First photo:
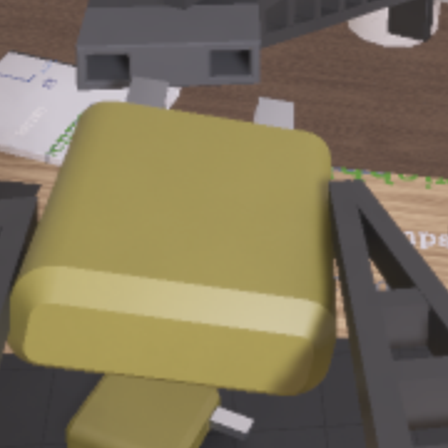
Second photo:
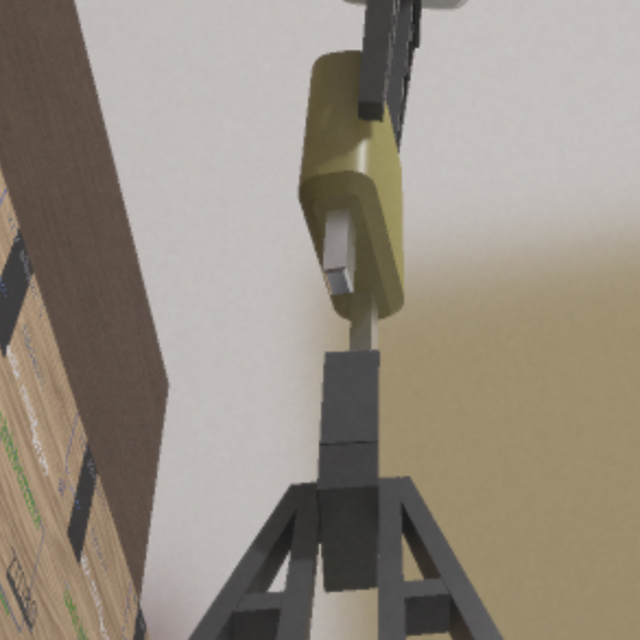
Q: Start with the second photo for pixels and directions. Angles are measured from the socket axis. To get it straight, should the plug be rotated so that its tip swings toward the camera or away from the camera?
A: Away from the camera
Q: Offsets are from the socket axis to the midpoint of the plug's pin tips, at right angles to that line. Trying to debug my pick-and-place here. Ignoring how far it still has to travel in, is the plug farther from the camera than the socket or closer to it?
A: Closer
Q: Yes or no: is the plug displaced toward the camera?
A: Yes
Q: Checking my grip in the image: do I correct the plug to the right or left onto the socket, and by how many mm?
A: Right, 1 mm
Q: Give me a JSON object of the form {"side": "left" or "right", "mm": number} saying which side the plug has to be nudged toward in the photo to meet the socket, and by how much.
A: {"side": "right", "mm": 1}
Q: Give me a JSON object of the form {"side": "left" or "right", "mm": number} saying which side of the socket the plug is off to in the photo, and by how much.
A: {"side": "left", "mm": 1}
